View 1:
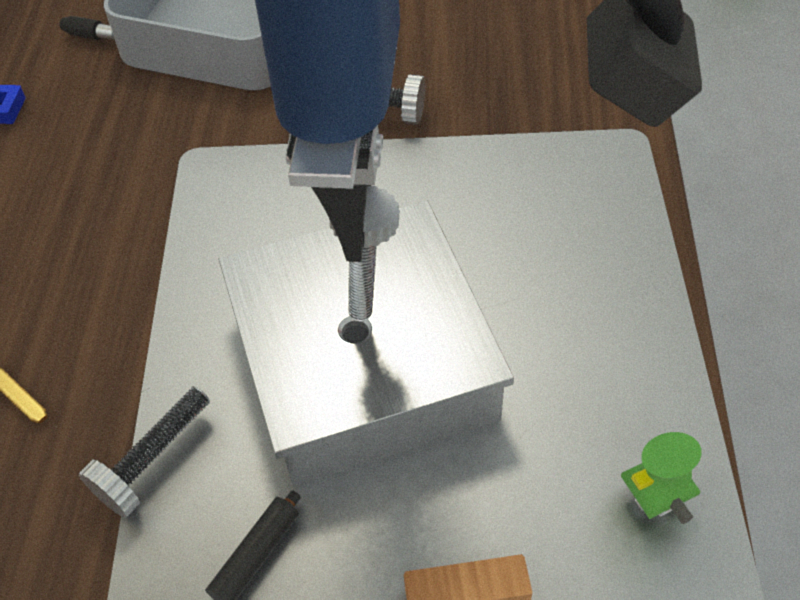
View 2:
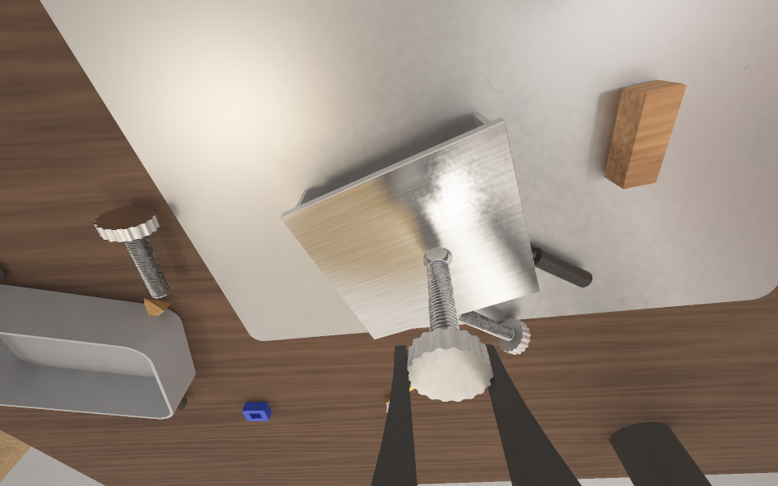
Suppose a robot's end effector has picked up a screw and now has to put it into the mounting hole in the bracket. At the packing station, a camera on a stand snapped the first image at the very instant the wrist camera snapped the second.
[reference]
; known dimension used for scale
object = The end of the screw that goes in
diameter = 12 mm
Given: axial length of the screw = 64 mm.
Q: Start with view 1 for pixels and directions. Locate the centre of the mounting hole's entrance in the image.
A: (355, 329)
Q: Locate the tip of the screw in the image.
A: (360, 312)
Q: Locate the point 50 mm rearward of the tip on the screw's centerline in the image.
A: (363, 232)
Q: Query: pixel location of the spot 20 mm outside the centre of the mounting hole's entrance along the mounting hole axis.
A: (351, 303)
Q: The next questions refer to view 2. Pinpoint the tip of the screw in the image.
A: (438, 267)
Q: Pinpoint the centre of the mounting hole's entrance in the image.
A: (437, 259)
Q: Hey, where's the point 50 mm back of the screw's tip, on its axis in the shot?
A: (445, 343)
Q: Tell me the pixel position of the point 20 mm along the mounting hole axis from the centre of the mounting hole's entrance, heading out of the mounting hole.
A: (443, 283)
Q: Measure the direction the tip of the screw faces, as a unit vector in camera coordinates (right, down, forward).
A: [0.09, -0.50, 0.86]
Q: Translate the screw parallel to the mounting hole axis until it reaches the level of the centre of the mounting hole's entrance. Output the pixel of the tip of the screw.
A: (435, 254)
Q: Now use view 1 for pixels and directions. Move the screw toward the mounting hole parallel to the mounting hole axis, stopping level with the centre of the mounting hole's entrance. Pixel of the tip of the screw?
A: (362, 326)
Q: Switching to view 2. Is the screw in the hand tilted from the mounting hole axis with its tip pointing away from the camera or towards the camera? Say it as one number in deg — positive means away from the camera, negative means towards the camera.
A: 6
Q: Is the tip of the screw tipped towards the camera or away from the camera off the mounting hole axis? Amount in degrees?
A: away, 6°
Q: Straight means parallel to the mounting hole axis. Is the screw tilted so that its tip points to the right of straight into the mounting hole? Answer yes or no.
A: yes
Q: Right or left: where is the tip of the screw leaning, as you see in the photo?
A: right
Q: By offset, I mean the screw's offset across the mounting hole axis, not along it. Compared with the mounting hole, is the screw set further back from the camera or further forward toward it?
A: Further forward
